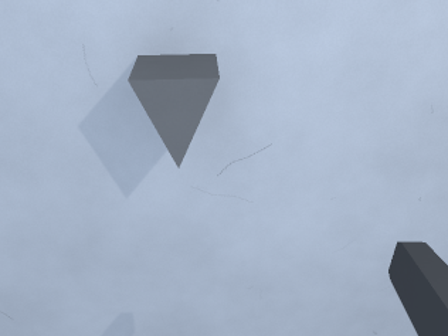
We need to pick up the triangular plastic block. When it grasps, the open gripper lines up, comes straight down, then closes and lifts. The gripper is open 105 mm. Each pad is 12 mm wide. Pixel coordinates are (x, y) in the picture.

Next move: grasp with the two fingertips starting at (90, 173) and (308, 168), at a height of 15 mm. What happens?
The fingers miss it, and close on air.
